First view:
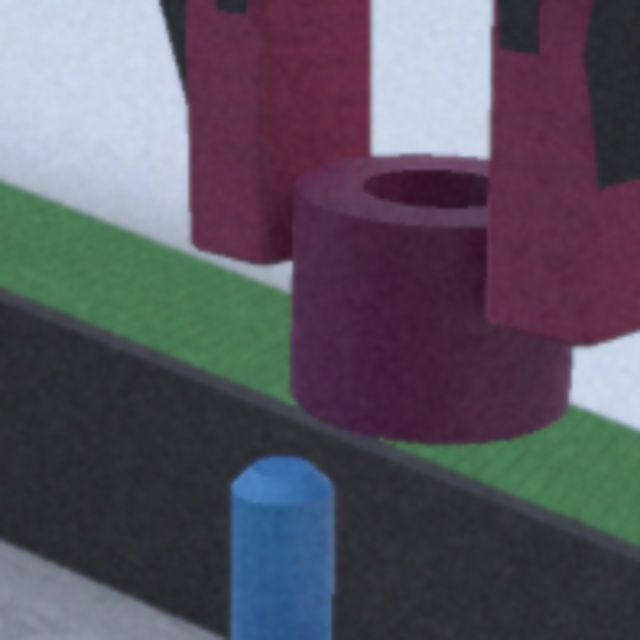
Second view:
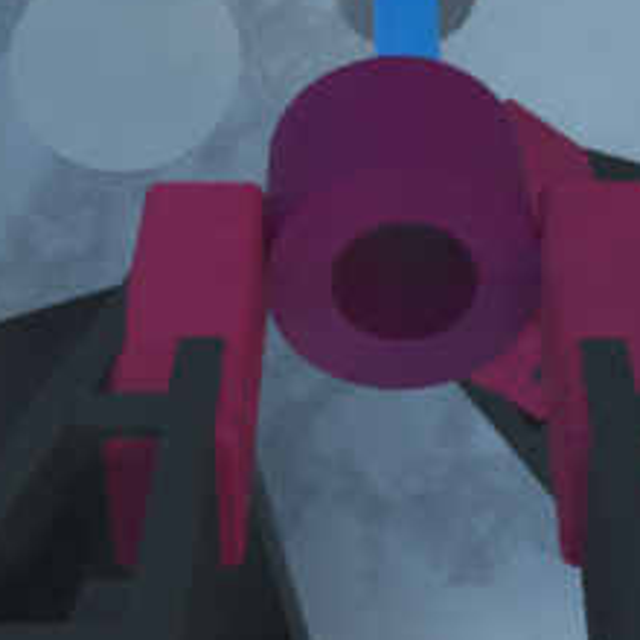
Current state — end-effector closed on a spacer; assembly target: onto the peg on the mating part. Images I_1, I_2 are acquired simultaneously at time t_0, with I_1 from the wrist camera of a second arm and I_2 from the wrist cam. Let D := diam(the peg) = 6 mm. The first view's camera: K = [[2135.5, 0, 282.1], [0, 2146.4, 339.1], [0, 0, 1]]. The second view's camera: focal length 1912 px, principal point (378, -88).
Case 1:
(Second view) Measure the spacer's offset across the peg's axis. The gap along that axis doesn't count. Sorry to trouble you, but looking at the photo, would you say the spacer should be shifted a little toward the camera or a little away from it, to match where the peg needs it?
away

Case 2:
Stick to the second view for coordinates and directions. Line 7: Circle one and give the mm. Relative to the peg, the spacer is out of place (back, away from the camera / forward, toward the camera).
Forward, toward the camera, 14.3 mm

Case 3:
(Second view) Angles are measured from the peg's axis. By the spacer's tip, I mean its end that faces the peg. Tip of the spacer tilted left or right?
Left

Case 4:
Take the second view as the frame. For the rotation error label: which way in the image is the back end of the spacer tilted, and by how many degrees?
Right, 2°
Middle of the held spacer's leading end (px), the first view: (428, 395)
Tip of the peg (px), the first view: (282, 467)
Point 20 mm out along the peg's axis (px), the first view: (281, 133)
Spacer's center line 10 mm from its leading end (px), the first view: (436, 244)
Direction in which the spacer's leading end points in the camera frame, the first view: [-0.03, 0.95, 0.32]
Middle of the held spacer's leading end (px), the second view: (394, 161)
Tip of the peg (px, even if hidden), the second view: (414, 313)
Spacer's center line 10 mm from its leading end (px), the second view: (401, 247)
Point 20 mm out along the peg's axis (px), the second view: (418, 510)
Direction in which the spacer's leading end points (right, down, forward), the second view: [-0.04, -0.46, 0.89]
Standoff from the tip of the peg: 0.8 mm
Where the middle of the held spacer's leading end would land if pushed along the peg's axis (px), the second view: (394, 154)
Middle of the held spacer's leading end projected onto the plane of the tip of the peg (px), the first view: (428, 408)
